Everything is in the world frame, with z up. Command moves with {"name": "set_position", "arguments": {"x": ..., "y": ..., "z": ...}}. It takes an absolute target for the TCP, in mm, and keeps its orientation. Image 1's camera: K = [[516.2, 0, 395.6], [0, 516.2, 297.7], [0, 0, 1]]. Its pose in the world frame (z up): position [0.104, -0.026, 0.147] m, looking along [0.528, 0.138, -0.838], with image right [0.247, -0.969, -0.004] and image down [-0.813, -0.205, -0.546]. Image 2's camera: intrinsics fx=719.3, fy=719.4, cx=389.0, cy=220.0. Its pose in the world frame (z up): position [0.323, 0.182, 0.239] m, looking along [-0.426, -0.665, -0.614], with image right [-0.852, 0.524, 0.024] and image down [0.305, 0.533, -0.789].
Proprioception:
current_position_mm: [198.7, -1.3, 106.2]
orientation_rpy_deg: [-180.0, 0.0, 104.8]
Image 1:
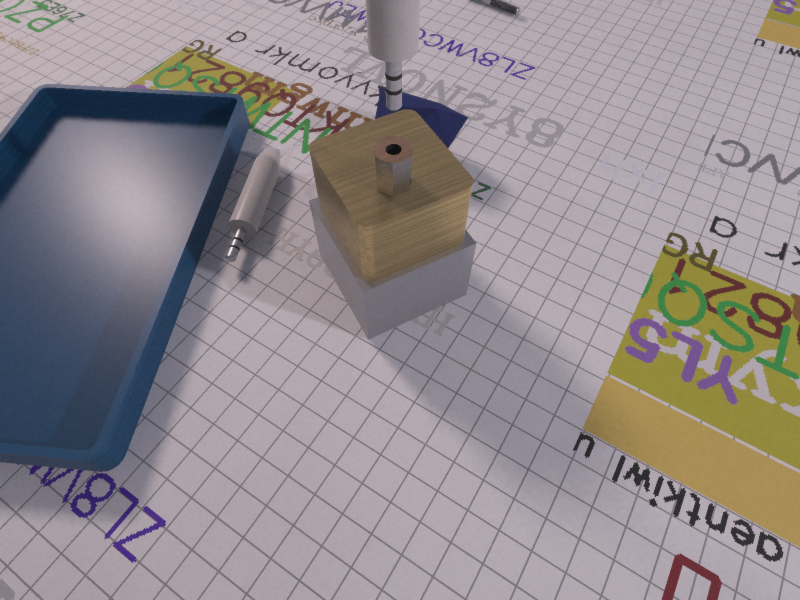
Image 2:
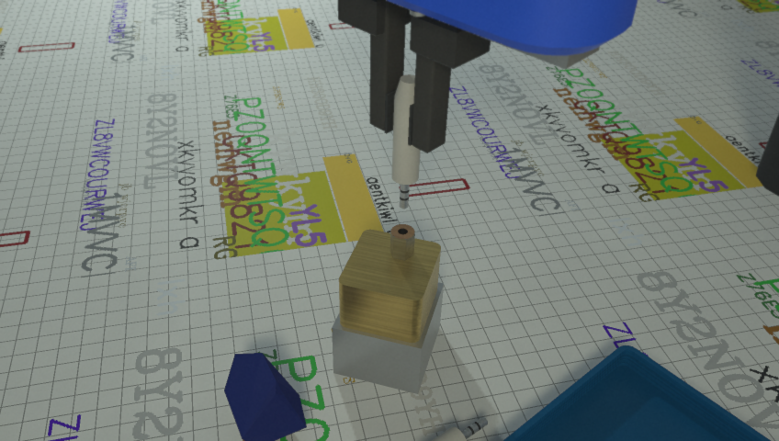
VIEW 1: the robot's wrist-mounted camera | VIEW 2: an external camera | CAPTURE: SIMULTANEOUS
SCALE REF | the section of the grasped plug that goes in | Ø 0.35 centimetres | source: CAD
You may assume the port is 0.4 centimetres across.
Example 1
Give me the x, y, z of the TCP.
[198.7, -1.3, 106.2]
